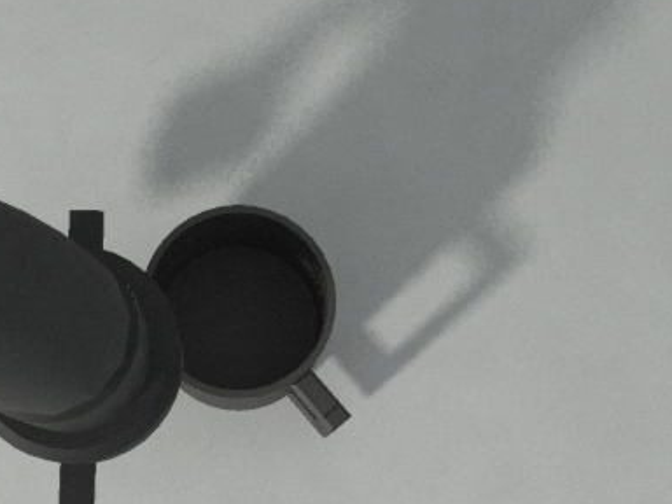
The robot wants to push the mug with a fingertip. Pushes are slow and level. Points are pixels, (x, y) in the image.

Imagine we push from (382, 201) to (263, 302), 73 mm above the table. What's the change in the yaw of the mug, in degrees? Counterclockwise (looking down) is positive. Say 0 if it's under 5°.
0
